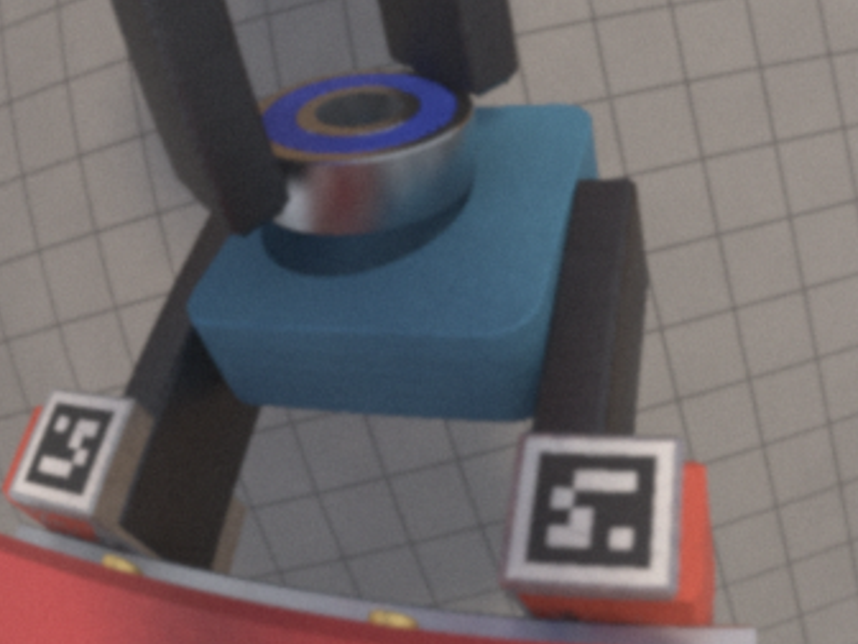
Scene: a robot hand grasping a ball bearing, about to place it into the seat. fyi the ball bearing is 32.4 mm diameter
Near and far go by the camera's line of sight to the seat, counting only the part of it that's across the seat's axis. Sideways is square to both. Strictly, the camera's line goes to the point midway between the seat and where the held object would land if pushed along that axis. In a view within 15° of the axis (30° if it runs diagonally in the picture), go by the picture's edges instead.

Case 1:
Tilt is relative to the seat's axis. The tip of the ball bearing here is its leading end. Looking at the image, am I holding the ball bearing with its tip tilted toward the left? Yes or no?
Yes
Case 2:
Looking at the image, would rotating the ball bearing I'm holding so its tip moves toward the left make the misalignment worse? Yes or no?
Yes
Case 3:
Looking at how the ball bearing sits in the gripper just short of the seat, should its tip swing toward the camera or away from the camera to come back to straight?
Its tip should swing 3° away from the camera.
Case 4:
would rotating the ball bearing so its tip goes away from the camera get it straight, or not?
yes
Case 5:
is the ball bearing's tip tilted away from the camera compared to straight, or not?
no
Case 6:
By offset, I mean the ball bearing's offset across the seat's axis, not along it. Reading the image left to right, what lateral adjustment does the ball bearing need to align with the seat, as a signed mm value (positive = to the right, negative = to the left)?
-1.1 mm
